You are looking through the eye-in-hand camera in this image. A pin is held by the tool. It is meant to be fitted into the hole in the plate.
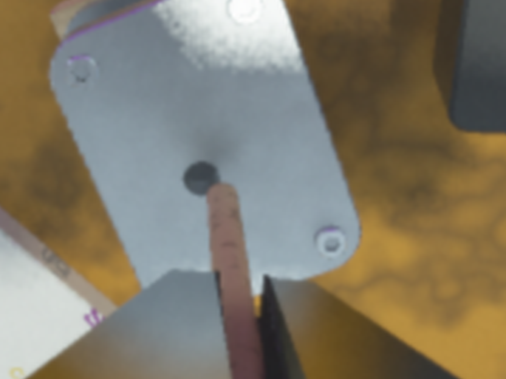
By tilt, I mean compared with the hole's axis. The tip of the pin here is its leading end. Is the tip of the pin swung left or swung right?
It's swung right.
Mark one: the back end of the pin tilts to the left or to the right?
left
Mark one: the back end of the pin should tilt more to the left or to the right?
right
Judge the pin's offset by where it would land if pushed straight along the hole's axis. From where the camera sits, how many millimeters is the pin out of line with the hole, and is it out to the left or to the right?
2.7 mm, to the right
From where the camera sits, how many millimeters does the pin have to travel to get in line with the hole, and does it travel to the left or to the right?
2.7 mm, to the left
